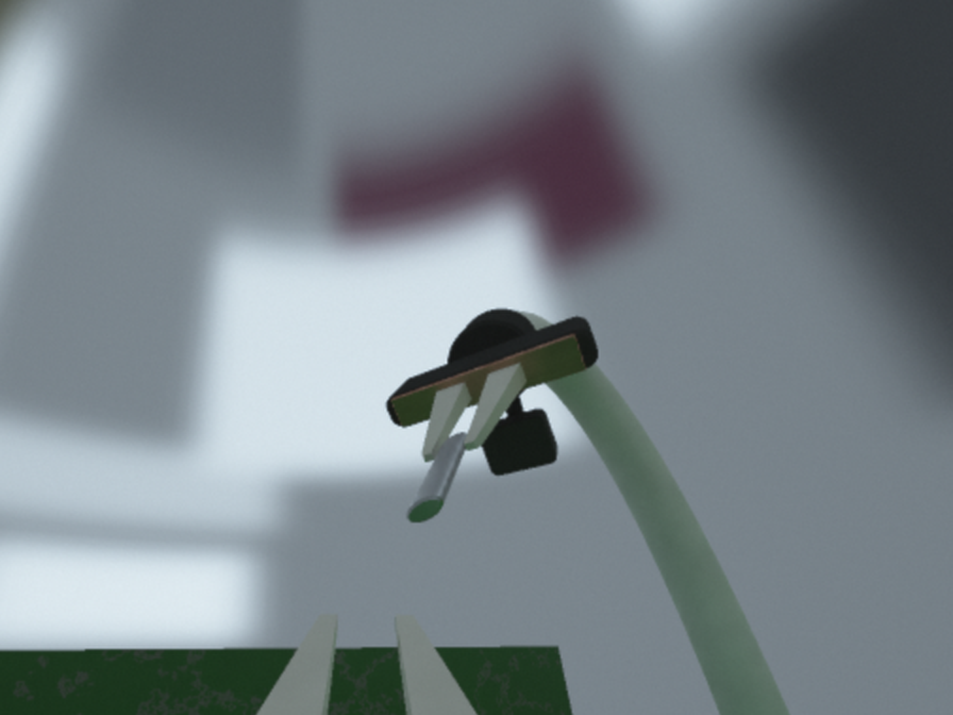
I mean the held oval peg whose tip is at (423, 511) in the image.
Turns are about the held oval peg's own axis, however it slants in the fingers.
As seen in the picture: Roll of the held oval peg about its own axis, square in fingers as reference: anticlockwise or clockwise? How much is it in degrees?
anticlockwise, 19°
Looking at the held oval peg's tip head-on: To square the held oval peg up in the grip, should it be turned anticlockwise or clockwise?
clockwise
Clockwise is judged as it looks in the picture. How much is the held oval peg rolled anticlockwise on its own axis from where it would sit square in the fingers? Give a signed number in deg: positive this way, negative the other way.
19
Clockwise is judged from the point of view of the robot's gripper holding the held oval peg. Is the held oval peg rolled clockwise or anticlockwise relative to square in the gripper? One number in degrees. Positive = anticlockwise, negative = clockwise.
-19
